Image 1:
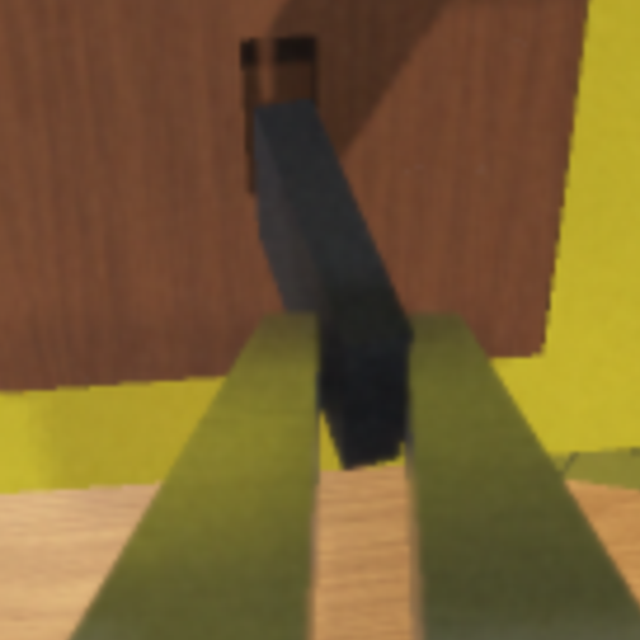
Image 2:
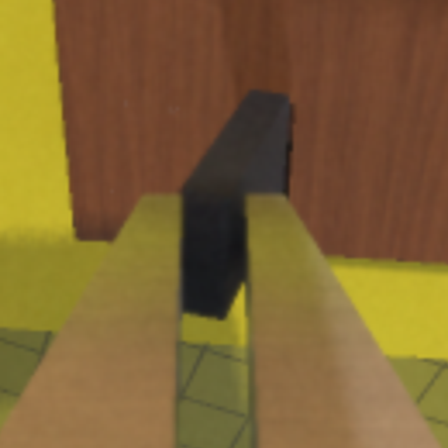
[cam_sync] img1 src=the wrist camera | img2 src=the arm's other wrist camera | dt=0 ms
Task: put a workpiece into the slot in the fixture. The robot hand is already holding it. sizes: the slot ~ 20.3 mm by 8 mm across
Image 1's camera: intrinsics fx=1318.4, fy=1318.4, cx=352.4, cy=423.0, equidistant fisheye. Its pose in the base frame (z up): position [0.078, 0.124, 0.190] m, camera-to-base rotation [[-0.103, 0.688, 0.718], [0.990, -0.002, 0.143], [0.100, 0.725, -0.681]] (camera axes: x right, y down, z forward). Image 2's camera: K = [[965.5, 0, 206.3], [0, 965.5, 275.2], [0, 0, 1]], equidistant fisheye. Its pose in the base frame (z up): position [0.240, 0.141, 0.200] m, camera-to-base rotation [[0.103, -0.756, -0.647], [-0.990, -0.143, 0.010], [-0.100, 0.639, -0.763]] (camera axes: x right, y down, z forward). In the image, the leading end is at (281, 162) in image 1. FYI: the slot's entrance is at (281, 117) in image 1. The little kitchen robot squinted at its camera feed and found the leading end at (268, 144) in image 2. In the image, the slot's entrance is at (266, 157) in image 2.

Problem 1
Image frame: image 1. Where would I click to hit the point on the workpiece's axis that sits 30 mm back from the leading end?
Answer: (362, 369)
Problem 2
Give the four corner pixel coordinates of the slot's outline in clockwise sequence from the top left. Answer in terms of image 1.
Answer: (239, 39), (316, 34), (319, 190), (248, 195)
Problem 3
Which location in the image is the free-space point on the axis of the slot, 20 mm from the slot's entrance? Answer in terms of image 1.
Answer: (293, 231)
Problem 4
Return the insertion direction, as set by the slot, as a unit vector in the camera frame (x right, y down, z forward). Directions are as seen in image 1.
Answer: [-0.10, -0.73, 0.68]
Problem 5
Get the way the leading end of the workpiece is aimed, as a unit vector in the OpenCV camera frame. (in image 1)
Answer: [-0.29, -0.77, 0.57]
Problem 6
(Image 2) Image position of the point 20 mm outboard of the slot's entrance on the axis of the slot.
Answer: (259, 233)
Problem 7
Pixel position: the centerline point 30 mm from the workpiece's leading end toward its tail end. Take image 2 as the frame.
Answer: (213, 239)
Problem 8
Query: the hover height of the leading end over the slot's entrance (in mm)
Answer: 3 mm
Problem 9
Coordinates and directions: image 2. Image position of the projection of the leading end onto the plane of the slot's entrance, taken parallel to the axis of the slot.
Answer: (269, 135)
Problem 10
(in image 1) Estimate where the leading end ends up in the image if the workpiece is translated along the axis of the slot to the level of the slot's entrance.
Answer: (279, 149)
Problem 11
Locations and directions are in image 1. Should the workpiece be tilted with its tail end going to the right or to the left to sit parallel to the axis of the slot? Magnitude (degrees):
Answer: left, 11 deg
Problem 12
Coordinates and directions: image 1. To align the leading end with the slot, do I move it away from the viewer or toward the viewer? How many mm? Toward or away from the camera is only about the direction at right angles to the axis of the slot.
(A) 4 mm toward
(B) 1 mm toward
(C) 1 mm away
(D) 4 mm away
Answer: A
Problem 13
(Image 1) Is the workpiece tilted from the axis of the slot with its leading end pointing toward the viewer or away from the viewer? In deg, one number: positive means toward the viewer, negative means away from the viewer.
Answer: +7
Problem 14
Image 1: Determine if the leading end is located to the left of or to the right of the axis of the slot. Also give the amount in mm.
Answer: 0 mm
